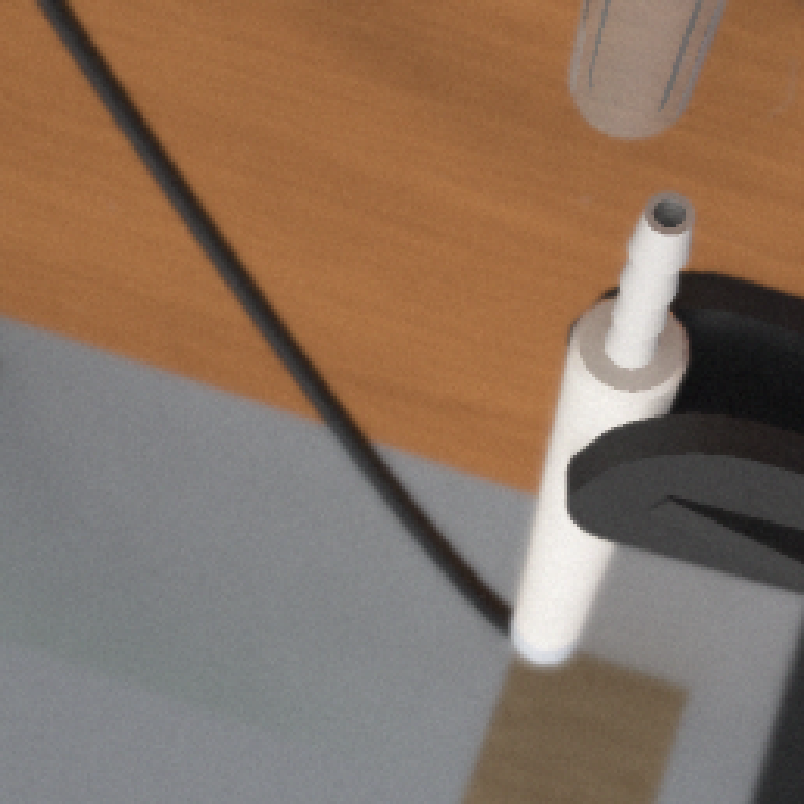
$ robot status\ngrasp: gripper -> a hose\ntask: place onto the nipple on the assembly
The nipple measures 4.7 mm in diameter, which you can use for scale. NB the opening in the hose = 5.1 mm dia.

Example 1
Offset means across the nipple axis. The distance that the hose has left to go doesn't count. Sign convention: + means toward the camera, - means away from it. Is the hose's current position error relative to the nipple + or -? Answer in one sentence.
The error is +.
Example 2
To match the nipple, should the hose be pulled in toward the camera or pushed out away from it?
Pushed out
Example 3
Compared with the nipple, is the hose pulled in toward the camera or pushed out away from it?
Pulled in
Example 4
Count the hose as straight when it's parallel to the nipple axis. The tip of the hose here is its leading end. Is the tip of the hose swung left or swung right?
It's swung left.
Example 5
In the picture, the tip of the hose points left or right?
left
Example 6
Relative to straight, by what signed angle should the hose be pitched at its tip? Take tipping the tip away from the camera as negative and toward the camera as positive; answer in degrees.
+11°
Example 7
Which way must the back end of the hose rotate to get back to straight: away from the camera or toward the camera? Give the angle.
Away from the camera, 11°
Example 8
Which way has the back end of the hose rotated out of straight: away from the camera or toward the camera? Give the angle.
Toward the camera, 11°
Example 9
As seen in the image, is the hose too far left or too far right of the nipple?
Too far left
